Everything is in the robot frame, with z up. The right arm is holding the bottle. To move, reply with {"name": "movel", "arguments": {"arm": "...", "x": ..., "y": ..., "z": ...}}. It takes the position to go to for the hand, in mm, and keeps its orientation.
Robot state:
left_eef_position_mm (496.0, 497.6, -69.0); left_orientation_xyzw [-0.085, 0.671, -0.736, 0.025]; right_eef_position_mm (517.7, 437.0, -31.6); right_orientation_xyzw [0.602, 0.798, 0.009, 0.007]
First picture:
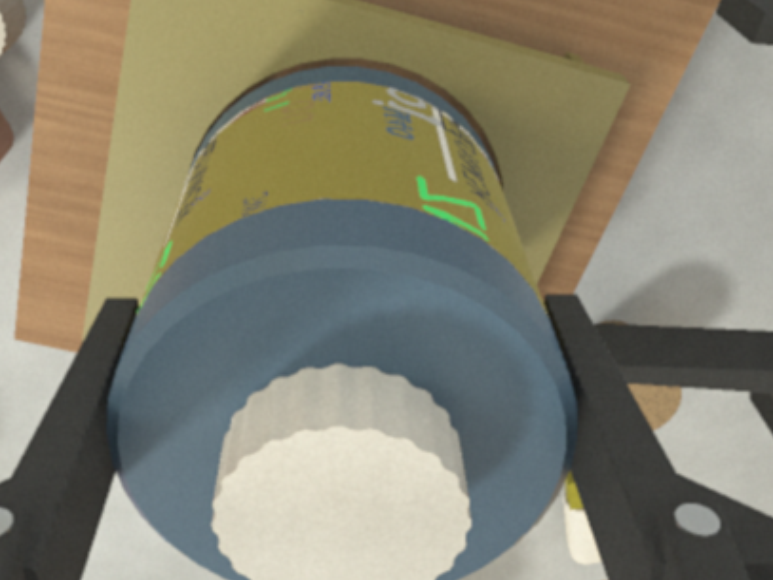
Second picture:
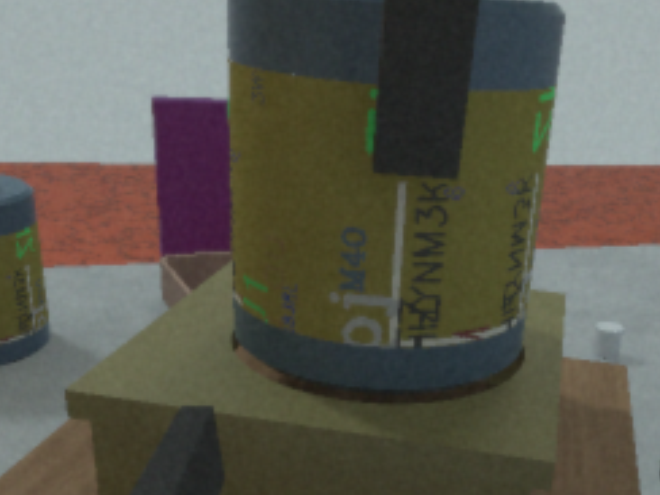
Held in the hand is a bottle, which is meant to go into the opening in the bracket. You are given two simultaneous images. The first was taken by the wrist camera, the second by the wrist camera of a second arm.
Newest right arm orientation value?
[0.602, 0.798, 0.009, 0.007]
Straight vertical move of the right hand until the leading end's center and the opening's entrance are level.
{"name": "movel", "arguments": {"arm": "right", "x": 517.7, "y": 437.0, "z": -32.0}}
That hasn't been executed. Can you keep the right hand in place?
{"name": "movel", "arguments": {"arm": "right", "x": 517.7, "y": 437.0, "z": -31.6}}
